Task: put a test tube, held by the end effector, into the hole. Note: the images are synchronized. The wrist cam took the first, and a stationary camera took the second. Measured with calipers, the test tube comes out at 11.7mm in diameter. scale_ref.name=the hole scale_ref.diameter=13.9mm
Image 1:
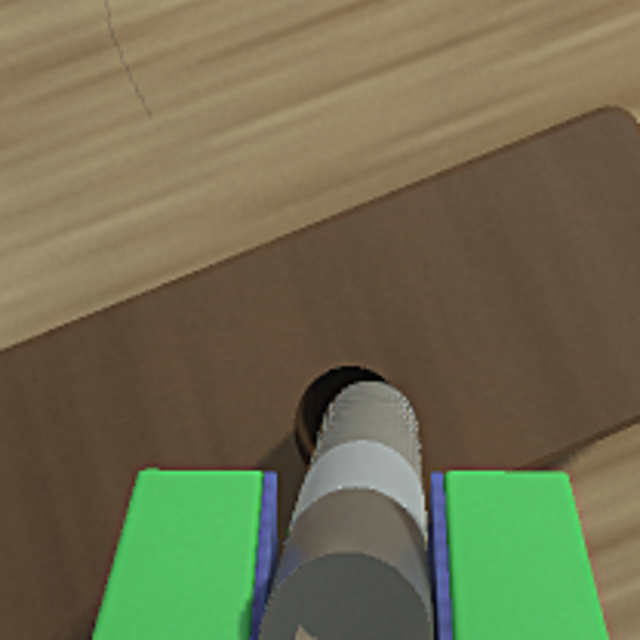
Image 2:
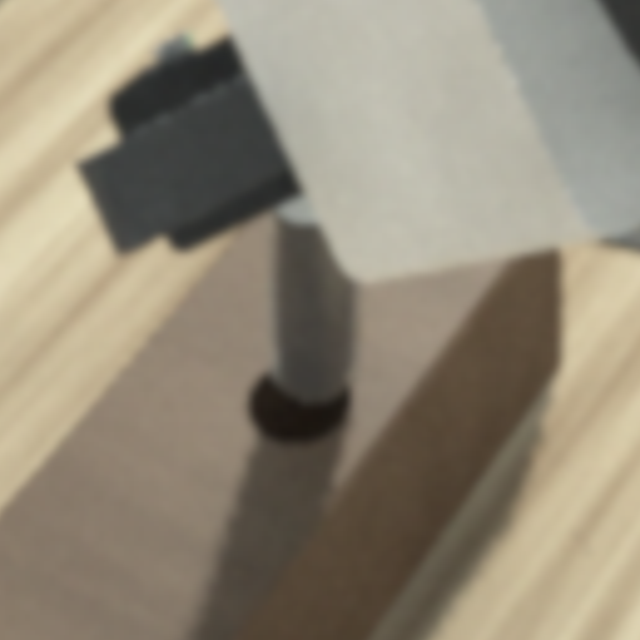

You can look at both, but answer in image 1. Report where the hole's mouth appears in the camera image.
(349, 426)
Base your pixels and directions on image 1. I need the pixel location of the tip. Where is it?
(370, 432)
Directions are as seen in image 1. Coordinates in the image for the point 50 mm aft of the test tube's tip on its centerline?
(357, 549)
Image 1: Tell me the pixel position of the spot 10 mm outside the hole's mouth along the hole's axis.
(346, 434)
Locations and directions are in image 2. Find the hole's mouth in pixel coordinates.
(299, 401)
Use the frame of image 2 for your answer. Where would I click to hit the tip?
(315, 367)
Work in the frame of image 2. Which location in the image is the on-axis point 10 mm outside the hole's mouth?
(295, 350)
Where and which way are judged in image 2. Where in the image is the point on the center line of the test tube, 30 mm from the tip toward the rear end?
(314, 220)
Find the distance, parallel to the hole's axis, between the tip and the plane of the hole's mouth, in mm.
4.8 mm
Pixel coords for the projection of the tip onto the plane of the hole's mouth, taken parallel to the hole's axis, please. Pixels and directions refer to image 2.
(317, 391)
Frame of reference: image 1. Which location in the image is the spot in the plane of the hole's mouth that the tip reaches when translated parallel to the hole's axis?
(371, 428)
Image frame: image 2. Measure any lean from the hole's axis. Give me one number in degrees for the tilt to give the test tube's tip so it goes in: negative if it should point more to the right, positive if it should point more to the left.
-3°
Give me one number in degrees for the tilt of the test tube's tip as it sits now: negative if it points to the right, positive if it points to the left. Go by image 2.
+3°
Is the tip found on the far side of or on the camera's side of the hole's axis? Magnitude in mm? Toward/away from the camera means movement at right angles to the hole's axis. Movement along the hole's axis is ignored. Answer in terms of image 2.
Far side, 1.2 mm
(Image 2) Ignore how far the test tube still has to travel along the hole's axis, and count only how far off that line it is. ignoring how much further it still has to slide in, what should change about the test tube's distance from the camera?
make it closer
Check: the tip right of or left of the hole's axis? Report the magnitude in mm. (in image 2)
Right, 2.4 mm
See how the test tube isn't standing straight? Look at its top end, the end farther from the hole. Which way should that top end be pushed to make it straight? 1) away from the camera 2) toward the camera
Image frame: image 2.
1
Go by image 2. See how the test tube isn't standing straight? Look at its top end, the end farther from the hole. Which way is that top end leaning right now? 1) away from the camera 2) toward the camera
2
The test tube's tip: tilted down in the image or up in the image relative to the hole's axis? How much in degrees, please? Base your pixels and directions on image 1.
Up, 5°
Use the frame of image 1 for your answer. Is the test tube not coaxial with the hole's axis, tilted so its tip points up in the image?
Yes
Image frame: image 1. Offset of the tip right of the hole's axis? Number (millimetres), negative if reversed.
2.7
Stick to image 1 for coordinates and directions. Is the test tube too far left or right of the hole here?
right
